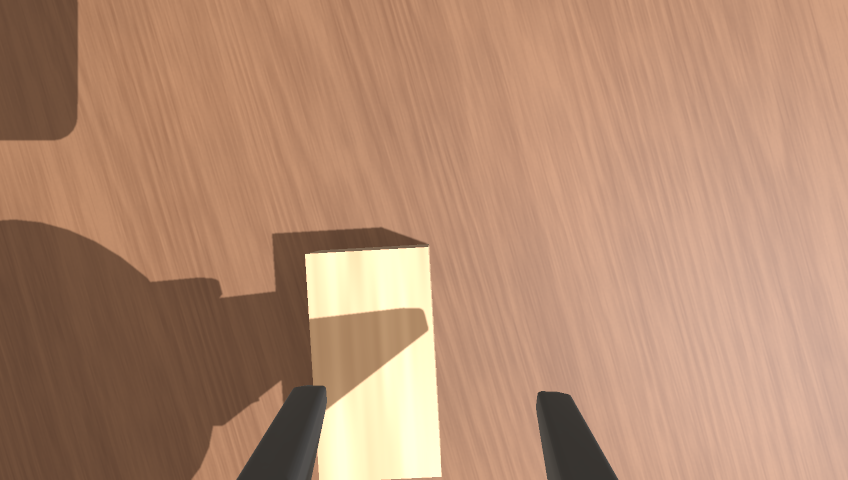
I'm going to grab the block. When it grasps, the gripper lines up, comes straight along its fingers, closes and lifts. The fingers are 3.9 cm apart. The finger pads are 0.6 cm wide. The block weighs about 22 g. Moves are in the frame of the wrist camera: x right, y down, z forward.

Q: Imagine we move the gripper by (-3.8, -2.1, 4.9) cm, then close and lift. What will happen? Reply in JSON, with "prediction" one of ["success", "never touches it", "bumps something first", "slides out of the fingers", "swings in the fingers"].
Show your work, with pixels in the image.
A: Open fingertips: (214, 267) and (360, 271)
Their height above the table: 1.1 cm
Way in: a finger hits the block at (369, 299).
Answer: {"prediction": "bumps something first"}

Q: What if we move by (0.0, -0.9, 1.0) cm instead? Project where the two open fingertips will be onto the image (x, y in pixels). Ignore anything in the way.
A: (334, 336) and (527, 341)

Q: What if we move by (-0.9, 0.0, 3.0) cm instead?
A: (309, 362) and (474, 366)

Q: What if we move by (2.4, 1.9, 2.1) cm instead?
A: (450, 455) and (627, 460)

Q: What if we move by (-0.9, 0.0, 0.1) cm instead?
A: (280, 392) and (489, 397)

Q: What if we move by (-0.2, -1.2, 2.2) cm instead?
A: (334, 315) and (510, 319)

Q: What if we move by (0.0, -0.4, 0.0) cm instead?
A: (326, 372) and (536, 377)
